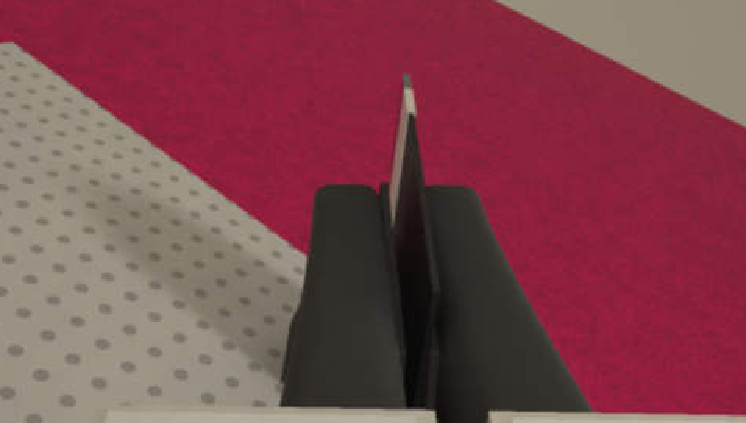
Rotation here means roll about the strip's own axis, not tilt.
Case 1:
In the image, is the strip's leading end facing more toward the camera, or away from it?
Away

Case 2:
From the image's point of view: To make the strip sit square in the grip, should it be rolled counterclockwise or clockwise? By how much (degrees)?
Counterclockwise, 4°

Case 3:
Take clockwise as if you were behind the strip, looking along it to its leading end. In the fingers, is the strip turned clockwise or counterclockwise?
Clockwise

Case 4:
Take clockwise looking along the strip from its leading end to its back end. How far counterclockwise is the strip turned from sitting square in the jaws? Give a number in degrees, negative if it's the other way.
4
